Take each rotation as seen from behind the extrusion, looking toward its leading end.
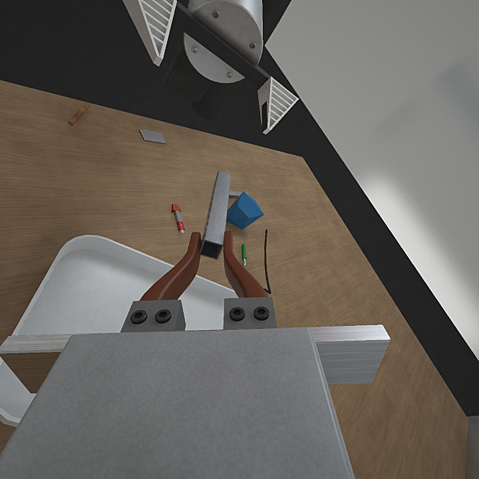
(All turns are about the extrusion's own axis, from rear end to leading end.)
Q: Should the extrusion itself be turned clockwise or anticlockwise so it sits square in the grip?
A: Anticlockwise
